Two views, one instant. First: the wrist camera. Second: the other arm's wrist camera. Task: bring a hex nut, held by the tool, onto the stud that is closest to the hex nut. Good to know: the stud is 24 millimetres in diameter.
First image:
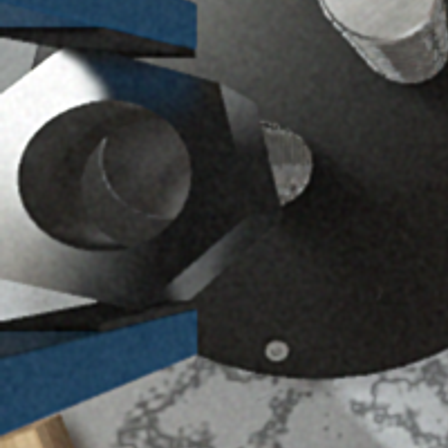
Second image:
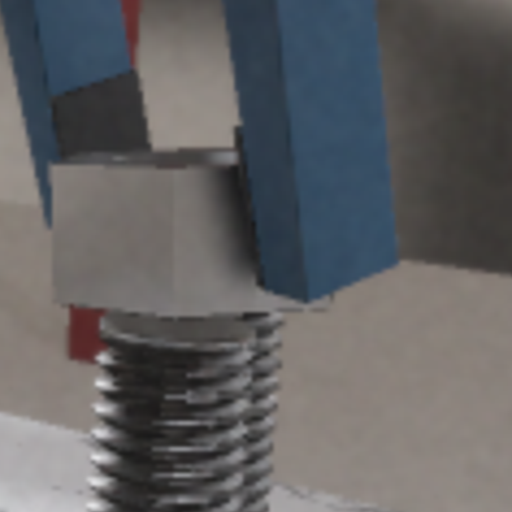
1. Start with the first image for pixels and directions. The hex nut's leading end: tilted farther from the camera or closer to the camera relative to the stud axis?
Closer
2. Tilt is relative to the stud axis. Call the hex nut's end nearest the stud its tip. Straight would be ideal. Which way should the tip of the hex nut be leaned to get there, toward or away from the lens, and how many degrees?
Away from the lens, 3°
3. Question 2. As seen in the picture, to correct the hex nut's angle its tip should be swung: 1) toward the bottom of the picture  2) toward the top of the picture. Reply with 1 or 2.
2
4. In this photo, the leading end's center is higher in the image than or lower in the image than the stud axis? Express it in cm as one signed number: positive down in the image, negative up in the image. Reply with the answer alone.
0.48
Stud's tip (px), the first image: (169, 159)
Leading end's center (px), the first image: (158, 184)
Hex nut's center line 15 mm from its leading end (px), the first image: (121, 178)
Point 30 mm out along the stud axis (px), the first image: (102, 154)
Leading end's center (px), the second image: (198, 295)
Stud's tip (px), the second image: (177, 322)
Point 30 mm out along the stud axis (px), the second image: (192, 123)
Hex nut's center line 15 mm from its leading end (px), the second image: (197, 193)
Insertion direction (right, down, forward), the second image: [-0.04, 0.99, 0.16]
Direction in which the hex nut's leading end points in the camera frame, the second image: [0.03, 0.99, 0.11]
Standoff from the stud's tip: 0.51 cm
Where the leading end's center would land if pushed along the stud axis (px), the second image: (196, 329)
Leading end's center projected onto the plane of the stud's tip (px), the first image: (167, 184)
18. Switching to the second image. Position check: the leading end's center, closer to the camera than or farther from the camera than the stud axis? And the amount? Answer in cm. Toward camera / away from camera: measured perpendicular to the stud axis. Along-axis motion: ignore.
0.39 cm closer
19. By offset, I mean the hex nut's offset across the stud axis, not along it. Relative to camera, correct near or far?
Far
